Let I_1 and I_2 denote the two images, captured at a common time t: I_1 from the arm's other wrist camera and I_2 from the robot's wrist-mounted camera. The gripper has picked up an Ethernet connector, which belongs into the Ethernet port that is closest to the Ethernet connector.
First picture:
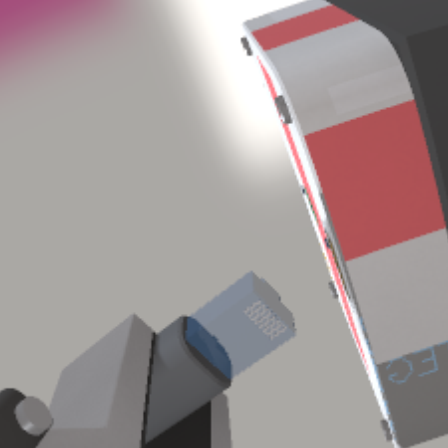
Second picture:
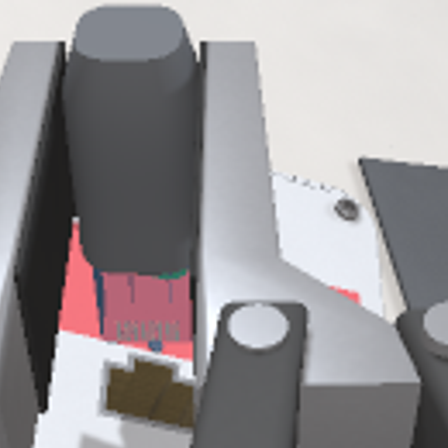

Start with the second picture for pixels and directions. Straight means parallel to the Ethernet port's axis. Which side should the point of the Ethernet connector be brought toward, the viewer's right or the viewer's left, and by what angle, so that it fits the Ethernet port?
The viewer's left, 20°
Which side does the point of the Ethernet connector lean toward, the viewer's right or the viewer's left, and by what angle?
The viewer's right, 20°
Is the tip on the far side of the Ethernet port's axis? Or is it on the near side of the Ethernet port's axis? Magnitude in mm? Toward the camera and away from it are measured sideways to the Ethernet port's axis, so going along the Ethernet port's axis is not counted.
Far side, 1.0 mm
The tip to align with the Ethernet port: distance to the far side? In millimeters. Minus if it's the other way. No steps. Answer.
-1.0
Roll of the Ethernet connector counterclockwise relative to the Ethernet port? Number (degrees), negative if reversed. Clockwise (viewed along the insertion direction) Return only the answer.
0
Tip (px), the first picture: (274, 302)
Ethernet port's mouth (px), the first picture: (338, 266)
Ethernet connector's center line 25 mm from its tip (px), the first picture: (166, 378)
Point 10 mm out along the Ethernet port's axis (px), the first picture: (280, 285)
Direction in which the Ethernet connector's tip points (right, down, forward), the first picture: [0.75, -0.52, -0.41]
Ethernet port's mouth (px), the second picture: (151, 398)
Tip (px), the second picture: (150, 323)
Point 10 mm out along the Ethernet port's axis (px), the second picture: (174, 355)
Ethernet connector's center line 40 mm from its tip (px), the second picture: (130, 63)
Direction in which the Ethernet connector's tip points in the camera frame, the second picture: [0.00, 0.79, 0.61]
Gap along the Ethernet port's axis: 12.1 mm
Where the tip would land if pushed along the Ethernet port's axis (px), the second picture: (123, 376)
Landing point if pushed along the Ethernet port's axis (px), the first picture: (341, 278)
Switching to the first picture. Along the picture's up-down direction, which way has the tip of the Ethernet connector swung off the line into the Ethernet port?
Upward
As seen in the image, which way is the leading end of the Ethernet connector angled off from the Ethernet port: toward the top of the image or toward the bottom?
top
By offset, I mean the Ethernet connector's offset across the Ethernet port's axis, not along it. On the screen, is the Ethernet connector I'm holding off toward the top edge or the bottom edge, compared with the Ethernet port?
bottom
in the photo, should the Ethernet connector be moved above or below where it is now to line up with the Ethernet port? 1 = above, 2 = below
1
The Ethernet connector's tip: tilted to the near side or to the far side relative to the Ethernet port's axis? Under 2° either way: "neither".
Near side
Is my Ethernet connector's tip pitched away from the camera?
No.
